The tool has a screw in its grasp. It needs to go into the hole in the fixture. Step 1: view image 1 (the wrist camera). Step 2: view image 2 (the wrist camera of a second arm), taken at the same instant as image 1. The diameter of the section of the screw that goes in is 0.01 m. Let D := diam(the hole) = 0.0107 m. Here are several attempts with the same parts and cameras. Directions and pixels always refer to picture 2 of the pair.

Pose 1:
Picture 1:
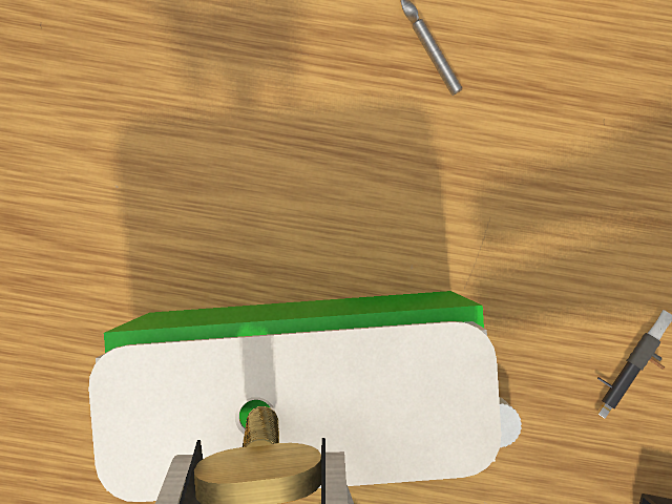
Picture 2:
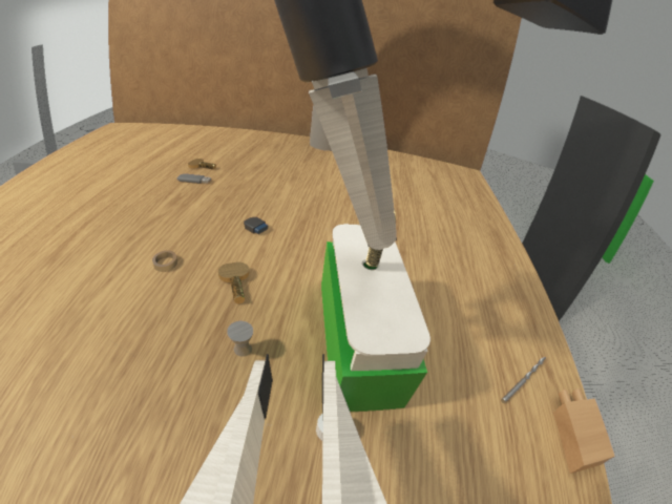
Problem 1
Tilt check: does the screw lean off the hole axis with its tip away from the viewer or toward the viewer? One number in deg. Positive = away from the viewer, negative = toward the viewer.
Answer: +5
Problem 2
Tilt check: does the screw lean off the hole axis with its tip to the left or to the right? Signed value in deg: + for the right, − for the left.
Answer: -1
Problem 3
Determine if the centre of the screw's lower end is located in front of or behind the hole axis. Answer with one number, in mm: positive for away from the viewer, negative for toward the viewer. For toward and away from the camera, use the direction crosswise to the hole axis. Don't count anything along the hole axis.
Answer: -2.5
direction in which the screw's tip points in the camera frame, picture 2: [-0.12, 0.73, 0.67]

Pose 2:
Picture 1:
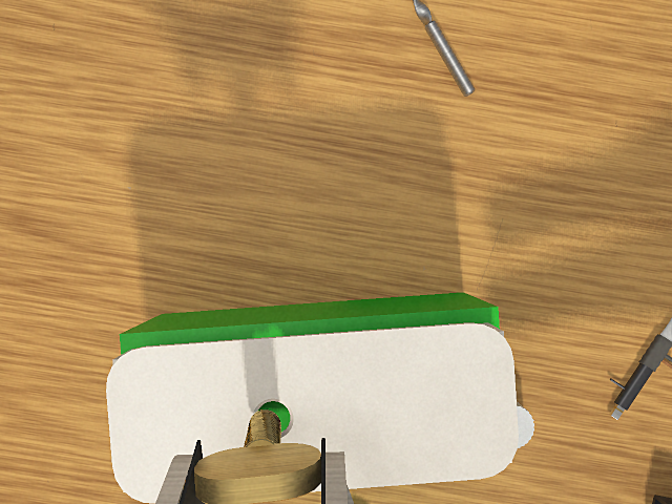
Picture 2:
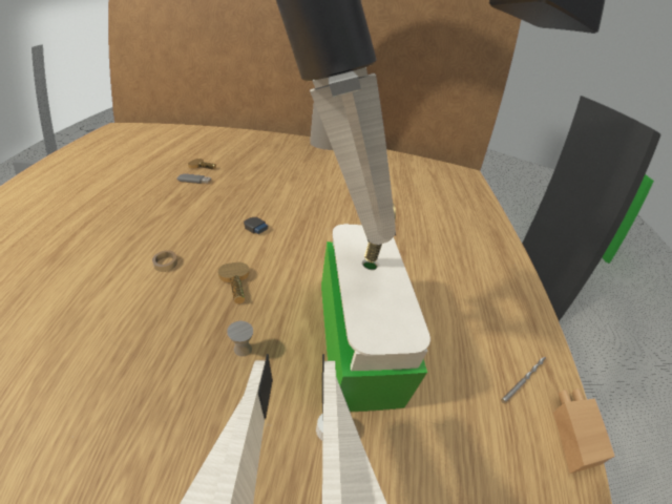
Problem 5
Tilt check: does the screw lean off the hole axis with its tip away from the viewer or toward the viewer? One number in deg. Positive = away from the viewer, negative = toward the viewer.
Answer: +3
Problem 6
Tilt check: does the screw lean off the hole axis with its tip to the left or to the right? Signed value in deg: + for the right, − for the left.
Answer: -3
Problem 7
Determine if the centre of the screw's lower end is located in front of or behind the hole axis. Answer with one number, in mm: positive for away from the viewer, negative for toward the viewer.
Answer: +1.8
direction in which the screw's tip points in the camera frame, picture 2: [-0.15, 0.74, 0.65]

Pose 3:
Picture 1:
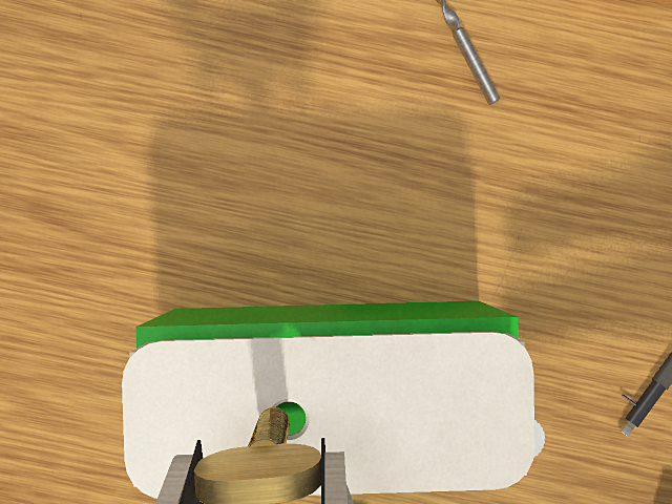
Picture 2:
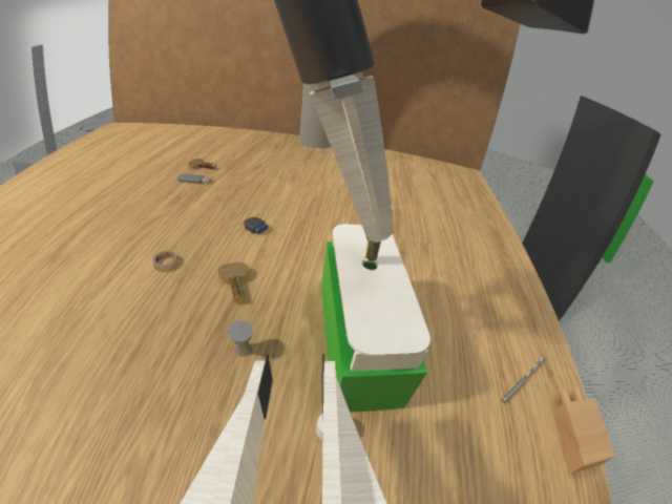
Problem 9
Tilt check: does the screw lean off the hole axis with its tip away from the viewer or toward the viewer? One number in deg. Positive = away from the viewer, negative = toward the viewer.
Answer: 0
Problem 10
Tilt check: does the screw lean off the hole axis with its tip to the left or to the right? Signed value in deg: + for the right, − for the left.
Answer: 0
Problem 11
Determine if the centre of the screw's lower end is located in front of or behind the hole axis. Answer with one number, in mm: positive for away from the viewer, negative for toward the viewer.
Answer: +4.0
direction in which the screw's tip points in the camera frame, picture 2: [-0.12, 0.79, 0.60]

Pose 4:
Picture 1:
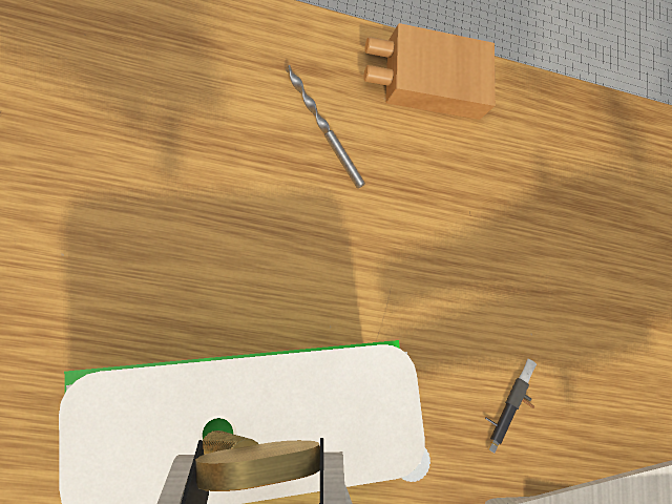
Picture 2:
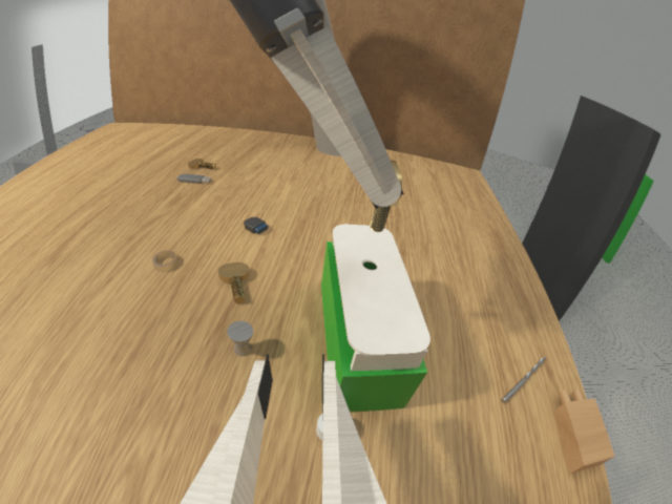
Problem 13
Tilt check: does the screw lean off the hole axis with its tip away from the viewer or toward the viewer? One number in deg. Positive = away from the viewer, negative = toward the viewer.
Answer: +12
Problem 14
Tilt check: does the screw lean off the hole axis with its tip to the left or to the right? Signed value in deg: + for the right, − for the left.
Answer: -2
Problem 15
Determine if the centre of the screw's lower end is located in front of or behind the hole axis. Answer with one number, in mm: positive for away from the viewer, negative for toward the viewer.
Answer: +1.7
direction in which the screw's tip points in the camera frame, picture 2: [-0.11, 0.64, 0.76]

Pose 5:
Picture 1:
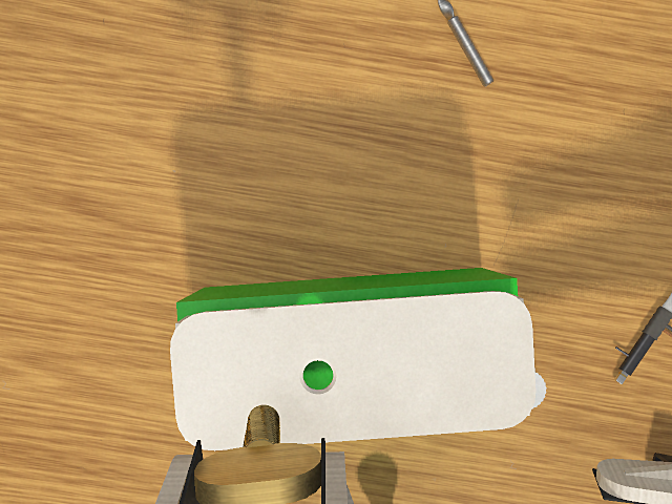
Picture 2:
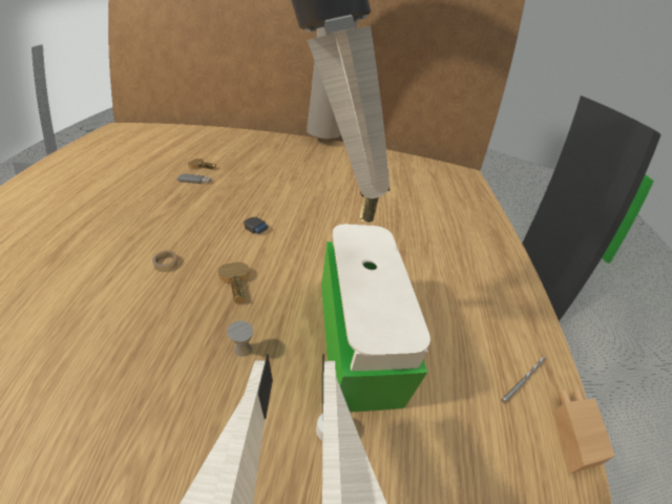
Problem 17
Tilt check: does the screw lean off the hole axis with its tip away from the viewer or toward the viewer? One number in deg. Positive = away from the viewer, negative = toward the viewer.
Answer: +4
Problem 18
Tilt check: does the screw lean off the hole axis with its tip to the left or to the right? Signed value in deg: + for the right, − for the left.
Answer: -1
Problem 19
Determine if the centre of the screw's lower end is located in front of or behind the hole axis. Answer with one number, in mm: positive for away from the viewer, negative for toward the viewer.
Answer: +14.2
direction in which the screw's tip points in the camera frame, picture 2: [-0.12, 0.74, 0.66]

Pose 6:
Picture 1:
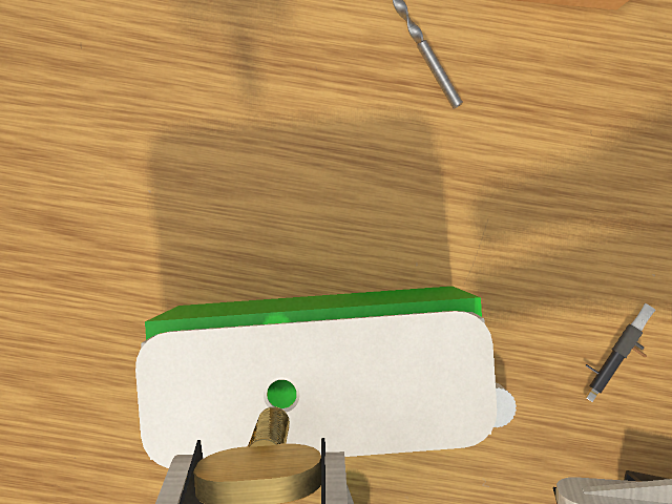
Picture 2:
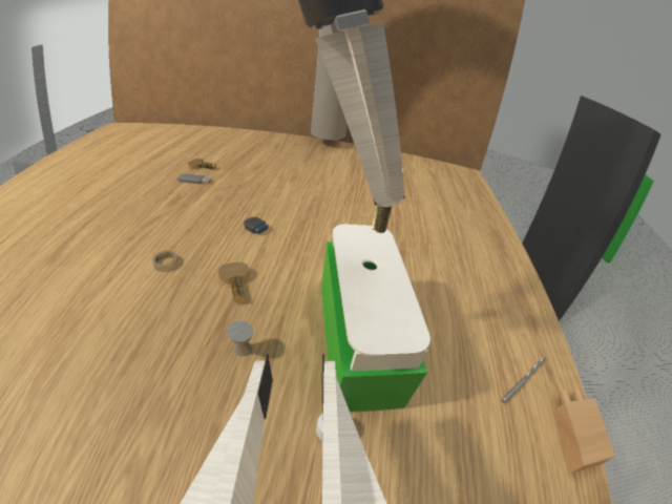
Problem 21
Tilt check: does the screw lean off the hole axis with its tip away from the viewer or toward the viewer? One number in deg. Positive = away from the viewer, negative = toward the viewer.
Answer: 0
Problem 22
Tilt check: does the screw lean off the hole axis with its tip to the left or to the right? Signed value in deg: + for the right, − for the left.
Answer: 0
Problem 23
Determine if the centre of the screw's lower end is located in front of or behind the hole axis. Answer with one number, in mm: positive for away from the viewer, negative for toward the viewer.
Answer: 0.0
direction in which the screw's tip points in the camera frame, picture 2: [-0.12, 0.79, 0.60]
